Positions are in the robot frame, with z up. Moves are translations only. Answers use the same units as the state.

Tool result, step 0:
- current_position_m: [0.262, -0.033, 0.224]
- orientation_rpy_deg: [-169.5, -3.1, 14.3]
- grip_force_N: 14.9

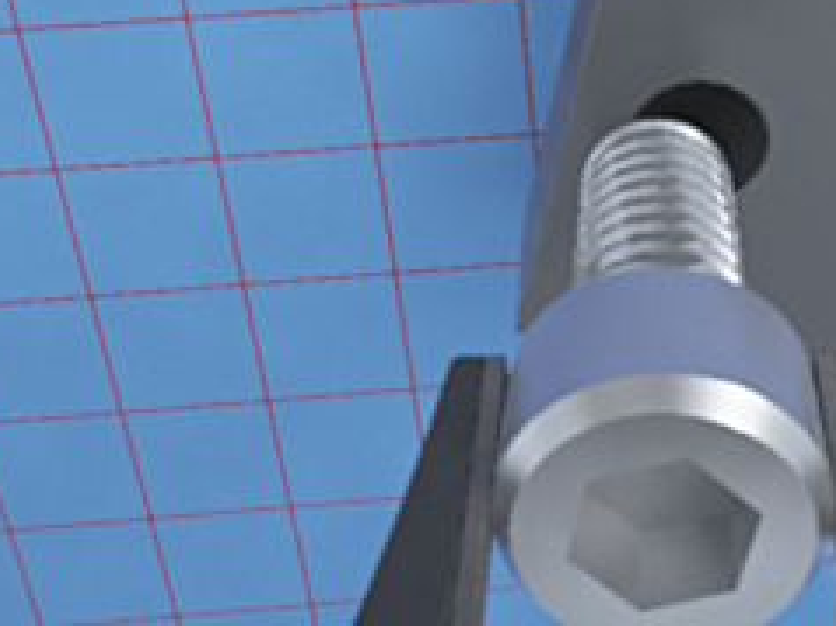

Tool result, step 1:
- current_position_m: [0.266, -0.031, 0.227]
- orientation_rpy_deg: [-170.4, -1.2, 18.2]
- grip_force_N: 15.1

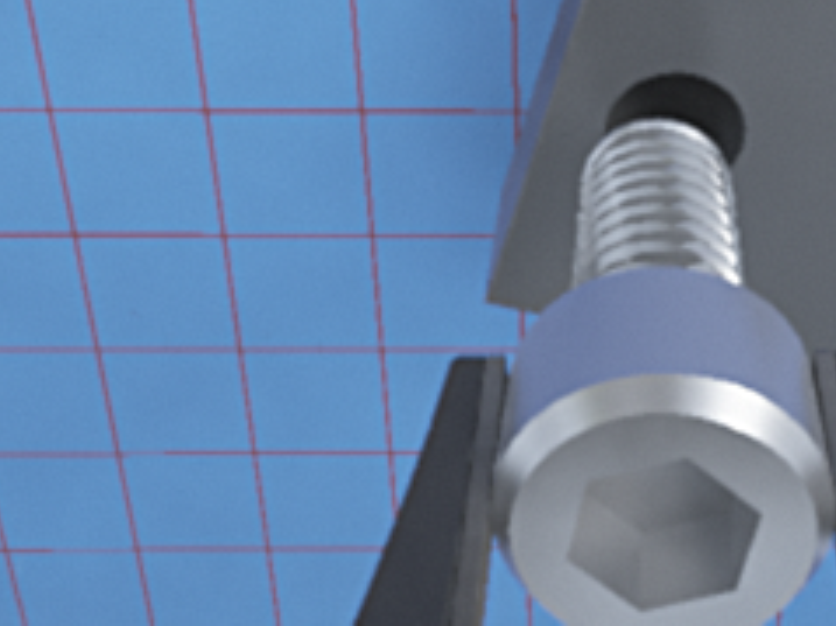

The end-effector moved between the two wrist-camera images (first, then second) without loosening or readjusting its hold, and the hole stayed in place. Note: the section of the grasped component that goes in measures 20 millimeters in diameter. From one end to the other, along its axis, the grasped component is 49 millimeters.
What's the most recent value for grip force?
15.1 N
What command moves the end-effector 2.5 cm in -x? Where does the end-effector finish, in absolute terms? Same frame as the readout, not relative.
[0.241, -0.031, 0.227]
